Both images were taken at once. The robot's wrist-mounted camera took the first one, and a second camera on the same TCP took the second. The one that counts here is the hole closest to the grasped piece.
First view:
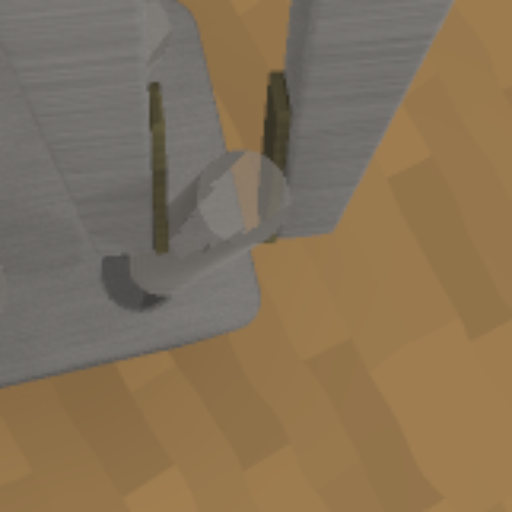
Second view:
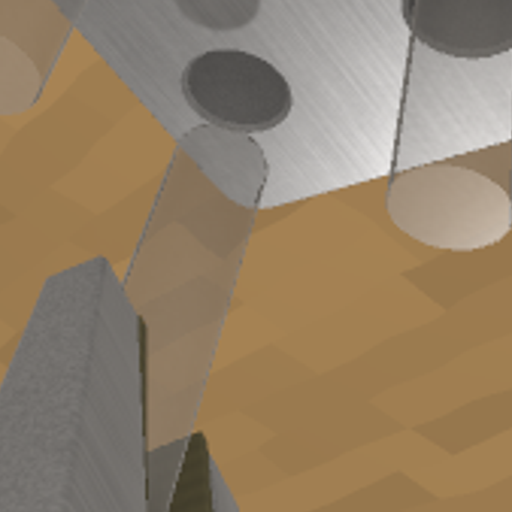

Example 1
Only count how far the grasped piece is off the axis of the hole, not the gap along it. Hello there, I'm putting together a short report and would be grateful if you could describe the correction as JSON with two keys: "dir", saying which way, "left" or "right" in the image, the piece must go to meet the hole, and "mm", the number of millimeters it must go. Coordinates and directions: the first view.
{"dir": "left", "mm": 1.2}
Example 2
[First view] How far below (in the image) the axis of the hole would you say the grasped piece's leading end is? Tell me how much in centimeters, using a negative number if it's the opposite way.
-0.01
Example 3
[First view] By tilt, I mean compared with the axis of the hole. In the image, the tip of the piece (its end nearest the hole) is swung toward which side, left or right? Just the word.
right
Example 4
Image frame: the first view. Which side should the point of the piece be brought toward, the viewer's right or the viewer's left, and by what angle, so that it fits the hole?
The viewer's left, 3°
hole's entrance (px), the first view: (139, 270)
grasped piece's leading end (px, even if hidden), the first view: (160, 261)
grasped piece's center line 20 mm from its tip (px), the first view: (190, 238)
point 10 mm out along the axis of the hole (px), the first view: (155, 260)
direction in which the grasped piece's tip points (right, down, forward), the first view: [-0.20, 0.03, 0.98]
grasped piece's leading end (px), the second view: (223, 155)
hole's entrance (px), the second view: (235, 92)
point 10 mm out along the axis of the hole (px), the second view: (215, 157)
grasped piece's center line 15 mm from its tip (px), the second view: (186, 262)
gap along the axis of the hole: 0.87 cm
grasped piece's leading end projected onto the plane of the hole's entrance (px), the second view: (240, 99)
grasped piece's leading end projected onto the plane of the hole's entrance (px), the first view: (146, 269)
